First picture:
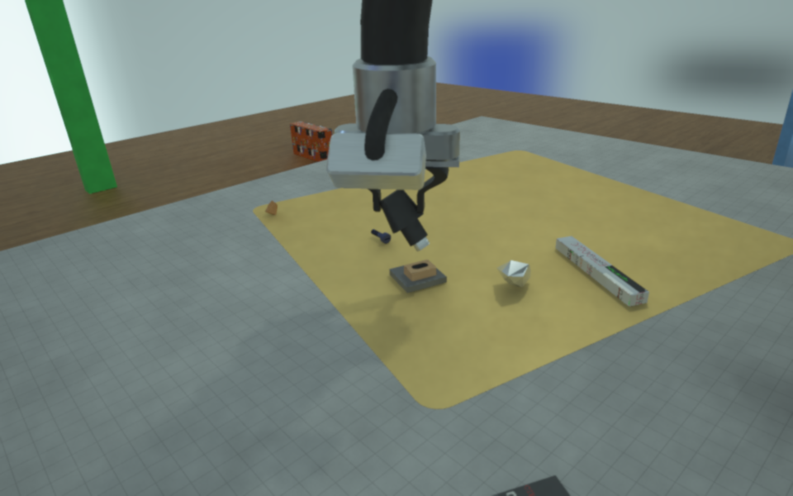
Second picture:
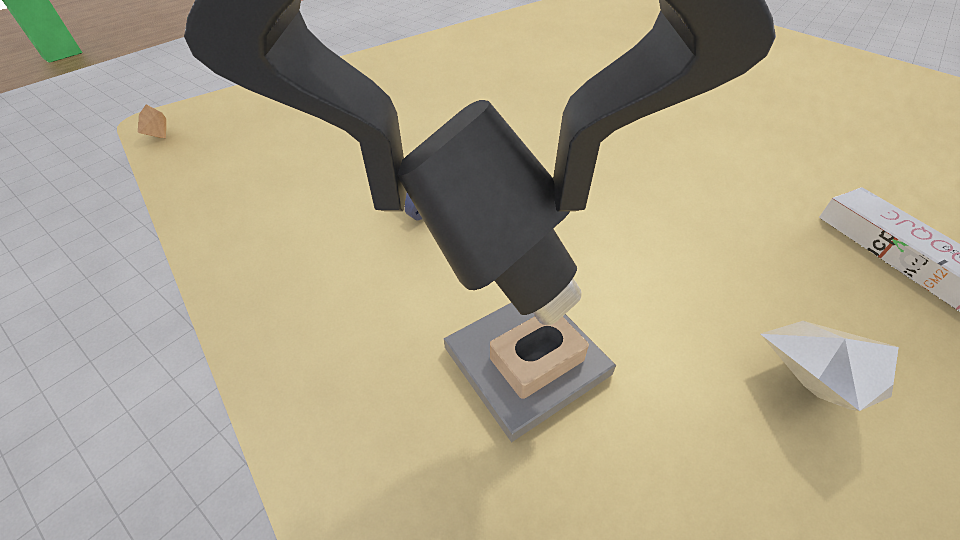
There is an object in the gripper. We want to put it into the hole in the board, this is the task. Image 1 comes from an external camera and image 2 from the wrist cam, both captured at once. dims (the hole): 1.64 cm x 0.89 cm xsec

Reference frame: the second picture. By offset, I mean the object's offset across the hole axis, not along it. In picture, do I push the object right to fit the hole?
No
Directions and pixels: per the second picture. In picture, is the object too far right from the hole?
Yes
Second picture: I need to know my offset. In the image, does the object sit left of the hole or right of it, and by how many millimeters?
Right of it, 4 mm
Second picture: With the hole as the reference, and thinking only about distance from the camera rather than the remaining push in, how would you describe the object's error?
Closer to the camera than the target
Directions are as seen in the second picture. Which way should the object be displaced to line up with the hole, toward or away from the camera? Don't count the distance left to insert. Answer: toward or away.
away
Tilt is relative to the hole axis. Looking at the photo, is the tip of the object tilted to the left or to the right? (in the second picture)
To the right.
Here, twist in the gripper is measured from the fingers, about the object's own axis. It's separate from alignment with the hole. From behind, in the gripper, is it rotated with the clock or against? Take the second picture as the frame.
against
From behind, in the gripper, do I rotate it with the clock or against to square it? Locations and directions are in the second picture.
with
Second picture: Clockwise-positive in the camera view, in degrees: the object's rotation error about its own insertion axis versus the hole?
3°
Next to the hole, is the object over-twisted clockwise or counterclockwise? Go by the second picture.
clockwise
